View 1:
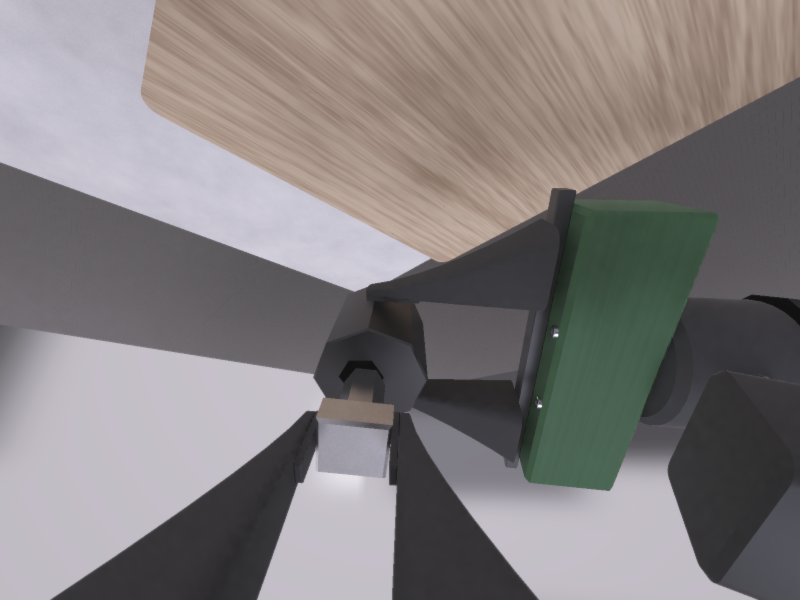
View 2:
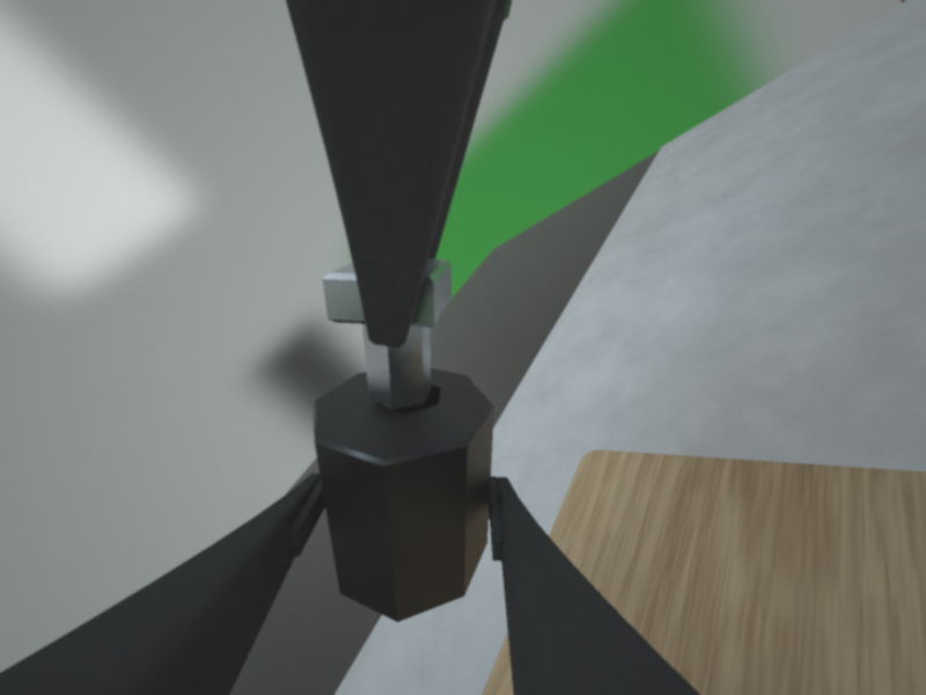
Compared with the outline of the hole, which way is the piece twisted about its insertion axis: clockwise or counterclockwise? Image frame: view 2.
It's twisted clockwise.
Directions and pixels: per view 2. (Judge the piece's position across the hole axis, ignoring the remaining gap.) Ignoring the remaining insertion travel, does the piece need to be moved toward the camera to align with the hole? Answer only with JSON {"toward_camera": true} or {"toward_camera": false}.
{"toward_camera": false}
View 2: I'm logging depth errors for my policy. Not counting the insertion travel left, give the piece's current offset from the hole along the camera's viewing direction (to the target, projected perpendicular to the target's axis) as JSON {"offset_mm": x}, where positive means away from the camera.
{"offset_mm": -1.2}
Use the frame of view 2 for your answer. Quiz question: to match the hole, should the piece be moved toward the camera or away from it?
Away from it
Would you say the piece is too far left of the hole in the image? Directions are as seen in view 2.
Yes
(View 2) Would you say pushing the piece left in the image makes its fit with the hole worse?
Yes
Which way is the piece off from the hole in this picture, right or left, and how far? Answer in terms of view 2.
Left, 2.1 mm
